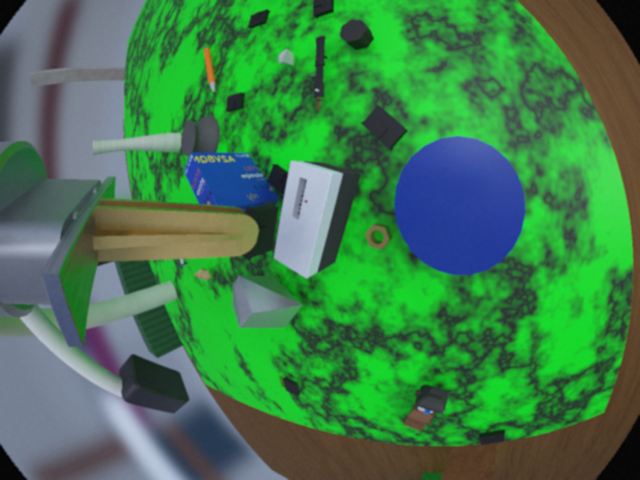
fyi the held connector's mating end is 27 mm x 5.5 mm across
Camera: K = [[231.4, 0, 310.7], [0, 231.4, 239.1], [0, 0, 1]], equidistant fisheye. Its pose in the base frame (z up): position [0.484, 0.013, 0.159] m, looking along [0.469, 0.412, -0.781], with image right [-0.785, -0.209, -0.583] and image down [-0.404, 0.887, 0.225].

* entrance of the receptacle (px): [299, 198]
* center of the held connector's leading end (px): [272, 227]
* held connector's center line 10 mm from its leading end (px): [259, 231]
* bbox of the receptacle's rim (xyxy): [291, 176, 307, 219]
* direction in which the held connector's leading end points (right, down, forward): [0.58, -0.23, 0.78]
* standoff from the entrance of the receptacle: 26 mm
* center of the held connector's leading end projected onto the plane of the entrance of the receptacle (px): [300, 220]
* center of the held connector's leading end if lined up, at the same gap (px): [270, 202]
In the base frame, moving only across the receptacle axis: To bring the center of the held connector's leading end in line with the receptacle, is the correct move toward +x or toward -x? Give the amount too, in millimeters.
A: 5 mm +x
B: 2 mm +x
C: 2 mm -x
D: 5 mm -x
A
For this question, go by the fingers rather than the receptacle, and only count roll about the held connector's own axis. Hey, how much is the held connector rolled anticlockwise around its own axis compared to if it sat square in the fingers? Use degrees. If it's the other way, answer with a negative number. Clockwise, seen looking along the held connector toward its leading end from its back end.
-1
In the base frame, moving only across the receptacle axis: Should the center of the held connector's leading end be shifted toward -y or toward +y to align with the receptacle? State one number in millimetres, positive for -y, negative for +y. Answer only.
+14
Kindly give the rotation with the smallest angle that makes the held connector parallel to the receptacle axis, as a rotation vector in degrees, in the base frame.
[0, 0, 0]
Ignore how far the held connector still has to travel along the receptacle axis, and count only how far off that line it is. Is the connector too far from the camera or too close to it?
Too far from the camera, by 2 mm.
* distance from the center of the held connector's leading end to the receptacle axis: 14 mm
